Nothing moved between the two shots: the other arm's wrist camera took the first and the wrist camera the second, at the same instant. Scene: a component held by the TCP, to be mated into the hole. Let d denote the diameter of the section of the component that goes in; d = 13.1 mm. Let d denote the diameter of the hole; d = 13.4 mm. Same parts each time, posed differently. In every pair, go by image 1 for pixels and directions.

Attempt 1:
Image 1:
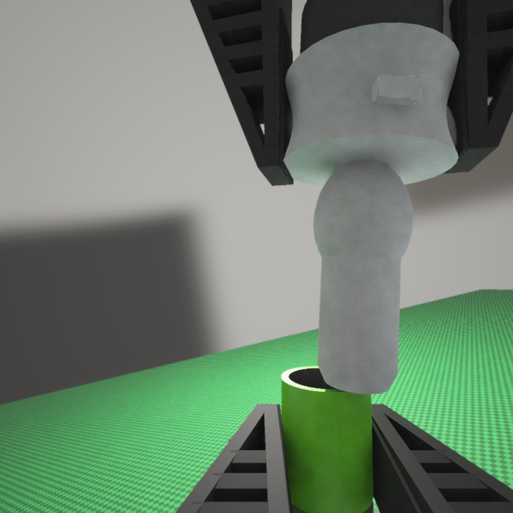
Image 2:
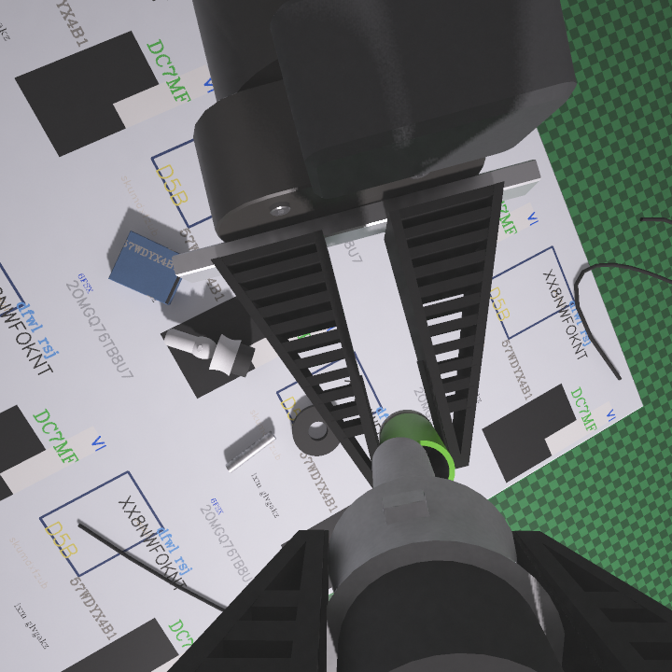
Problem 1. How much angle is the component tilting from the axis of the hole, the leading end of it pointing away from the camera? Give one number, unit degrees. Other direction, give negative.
0.2

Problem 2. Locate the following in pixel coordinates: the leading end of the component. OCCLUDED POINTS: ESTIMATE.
(355, 383)

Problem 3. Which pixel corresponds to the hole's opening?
(324, 377)

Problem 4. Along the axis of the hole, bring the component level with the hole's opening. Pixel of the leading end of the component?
(355, 385)

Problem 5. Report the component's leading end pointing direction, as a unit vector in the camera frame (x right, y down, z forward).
[-0.05, 1.00, -0.05]

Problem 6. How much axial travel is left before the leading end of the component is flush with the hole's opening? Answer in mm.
0.4 mm

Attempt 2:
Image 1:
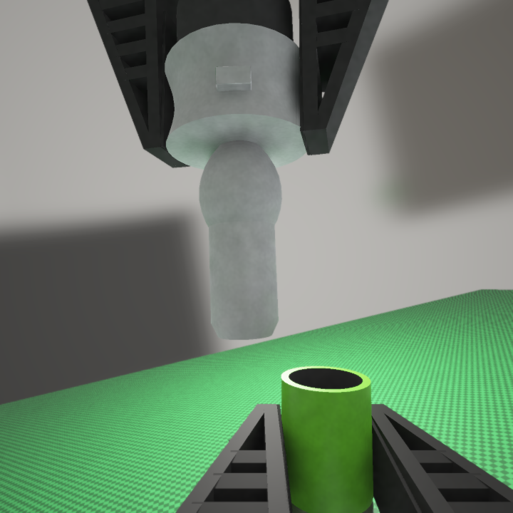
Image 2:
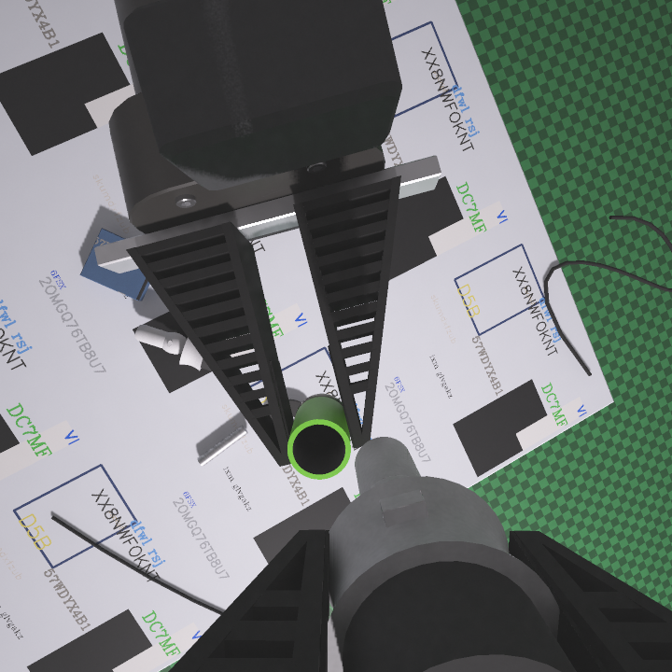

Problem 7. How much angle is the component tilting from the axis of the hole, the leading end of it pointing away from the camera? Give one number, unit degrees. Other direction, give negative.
-0.4

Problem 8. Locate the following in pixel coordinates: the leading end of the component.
(245, 335)

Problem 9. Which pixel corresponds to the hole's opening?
(324, 377)

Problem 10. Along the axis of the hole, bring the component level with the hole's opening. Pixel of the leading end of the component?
(245, 373)

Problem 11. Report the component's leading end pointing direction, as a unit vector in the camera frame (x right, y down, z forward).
[0.04, 1.00, -0.08]

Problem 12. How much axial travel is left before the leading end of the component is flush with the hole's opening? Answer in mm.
7.2 mm

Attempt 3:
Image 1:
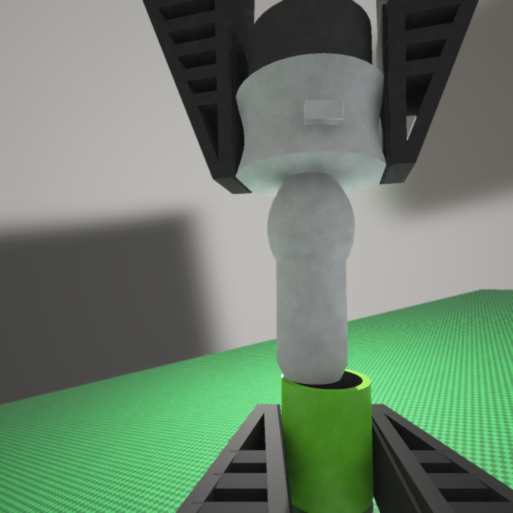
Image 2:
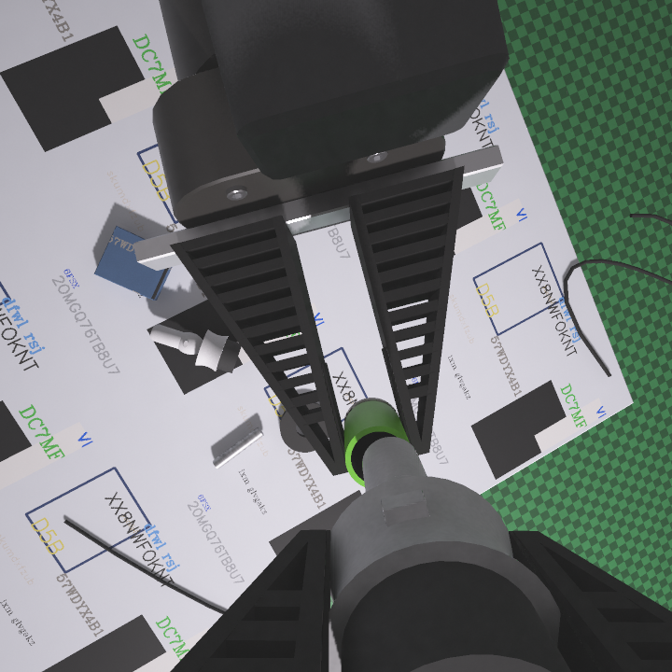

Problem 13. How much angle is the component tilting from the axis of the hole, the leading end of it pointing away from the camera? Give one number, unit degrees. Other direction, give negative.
0.0

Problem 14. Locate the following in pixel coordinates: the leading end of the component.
(311, 375)

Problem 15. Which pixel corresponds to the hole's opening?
(324, 377)

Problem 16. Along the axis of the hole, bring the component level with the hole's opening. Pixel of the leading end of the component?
(311, 376)

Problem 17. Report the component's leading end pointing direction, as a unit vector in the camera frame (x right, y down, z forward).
[0.00, 1.00, -0.07]

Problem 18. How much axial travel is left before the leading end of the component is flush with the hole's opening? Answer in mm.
0.2 mm

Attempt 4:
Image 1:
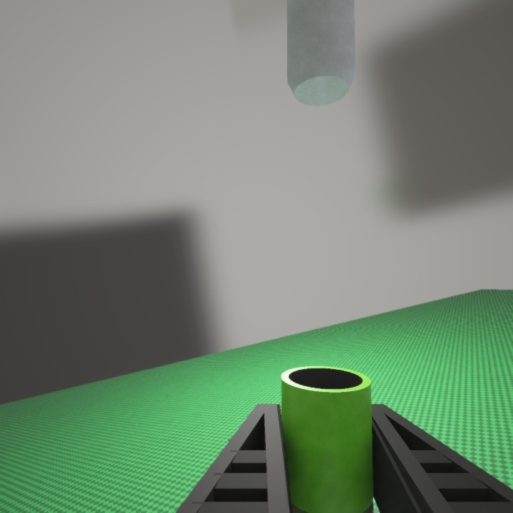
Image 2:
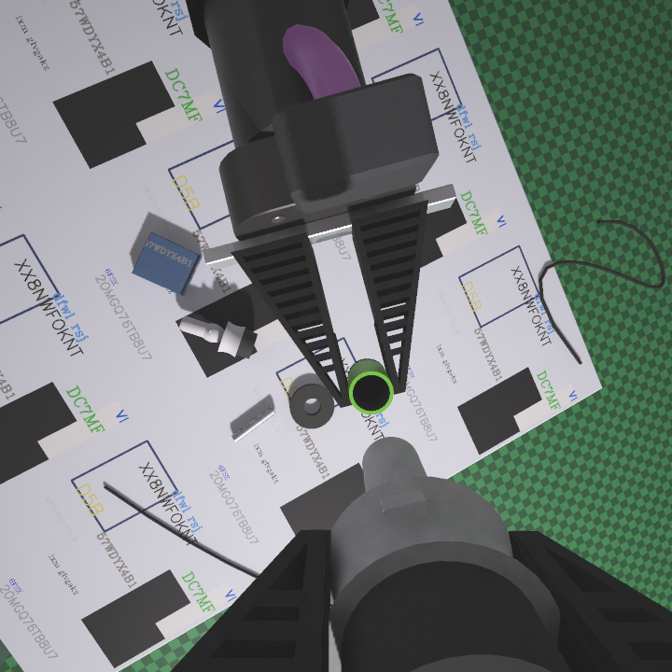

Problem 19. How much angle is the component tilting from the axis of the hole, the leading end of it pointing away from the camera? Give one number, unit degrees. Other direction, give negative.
0.0

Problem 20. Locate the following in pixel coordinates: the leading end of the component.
(321, 92)

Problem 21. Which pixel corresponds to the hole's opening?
(324, 377)

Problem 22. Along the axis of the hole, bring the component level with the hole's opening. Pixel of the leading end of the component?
(324, 377)

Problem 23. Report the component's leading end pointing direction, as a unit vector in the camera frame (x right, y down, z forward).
[0.00, 1.00, -0.07]

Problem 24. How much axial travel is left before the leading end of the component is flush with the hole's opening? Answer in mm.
54.5 mm

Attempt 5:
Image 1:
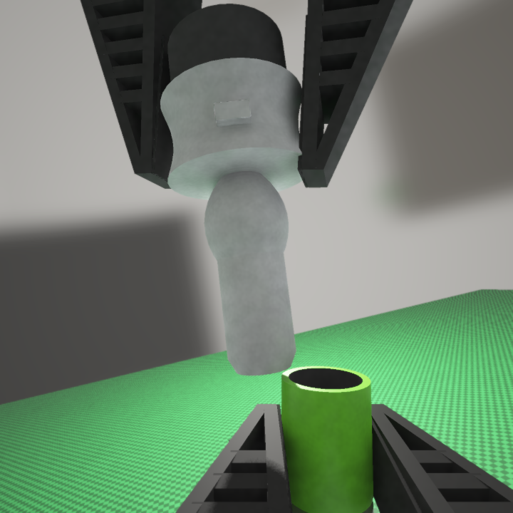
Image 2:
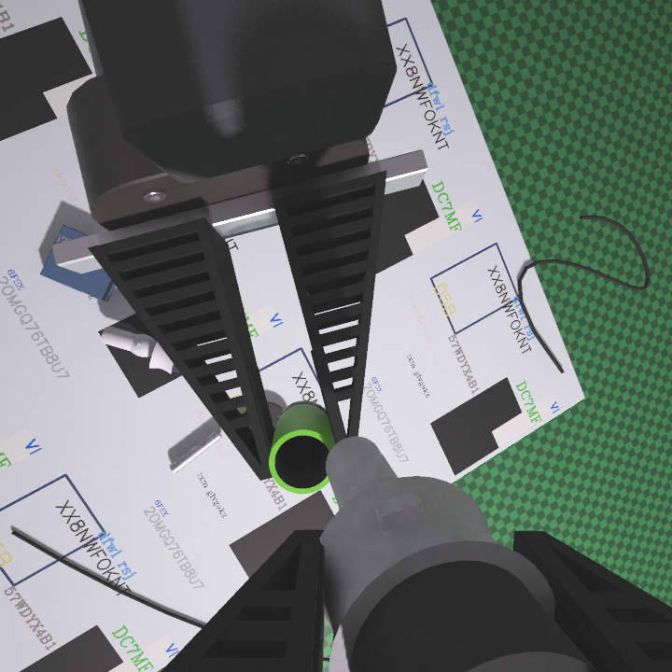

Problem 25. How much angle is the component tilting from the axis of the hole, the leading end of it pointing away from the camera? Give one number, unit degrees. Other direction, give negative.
-1.4

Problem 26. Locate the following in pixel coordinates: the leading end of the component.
(263, 368)

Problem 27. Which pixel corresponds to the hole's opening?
(324, 377)

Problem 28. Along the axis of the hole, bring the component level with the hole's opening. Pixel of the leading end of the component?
(263, 374)

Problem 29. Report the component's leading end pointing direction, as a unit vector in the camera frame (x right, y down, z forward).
[0.12, 0.99, -0.10]

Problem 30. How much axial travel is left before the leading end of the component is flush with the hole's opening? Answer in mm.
1.3 mm
